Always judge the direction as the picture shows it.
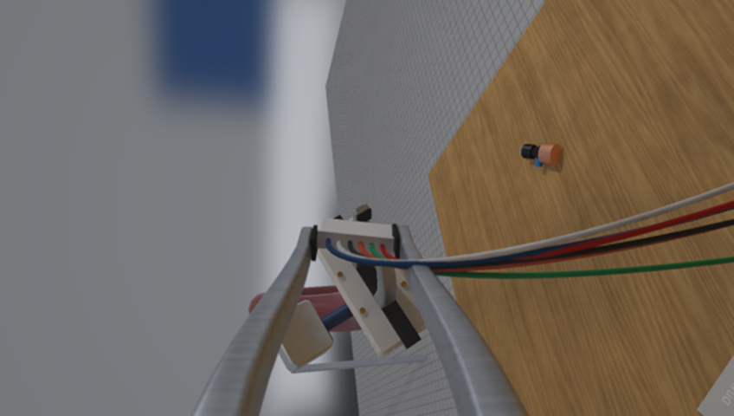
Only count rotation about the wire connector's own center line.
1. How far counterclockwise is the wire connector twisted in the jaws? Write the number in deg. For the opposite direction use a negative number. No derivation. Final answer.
-7
